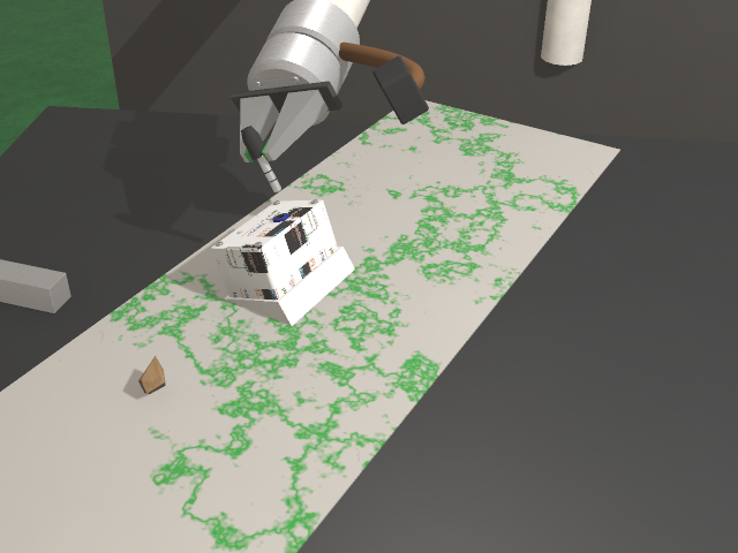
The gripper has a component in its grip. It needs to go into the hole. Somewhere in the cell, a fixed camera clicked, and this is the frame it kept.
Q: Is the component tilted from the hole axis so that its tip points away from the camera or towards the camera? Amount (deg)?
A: towards, 4°
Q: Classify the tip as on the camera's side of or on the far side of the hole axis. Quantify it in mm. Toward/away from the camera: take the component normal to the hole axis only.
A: Hard to tell from this view: somewhere between 4 mm to the far side and 16 mm to the far side. I'd look again from closer, or from another side.
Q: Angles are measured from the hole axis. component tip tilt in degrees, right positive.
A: 9
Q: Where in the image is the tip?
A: (278, 191)
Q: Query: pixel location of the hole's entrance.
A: (280, 216)
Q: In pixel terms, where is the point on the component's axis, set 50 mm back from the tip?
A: (247, 131)
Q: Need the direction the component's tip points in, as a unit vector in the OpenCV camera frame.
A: [0.41, 0.84, 0.34]
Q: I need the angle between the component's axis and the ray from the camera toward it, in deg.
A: 77°
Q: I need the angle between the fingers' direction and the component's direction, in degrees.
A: 69°
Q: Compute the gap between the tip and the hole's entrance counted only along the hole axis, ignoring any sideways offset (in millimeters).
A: 17 mm
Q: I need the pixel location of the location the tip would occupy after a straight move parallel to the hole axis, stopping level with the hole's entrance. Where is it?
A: (285, 211)
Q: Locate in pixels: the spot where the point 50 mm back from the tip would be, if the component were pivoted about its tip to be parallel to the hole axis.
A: (257, 128)
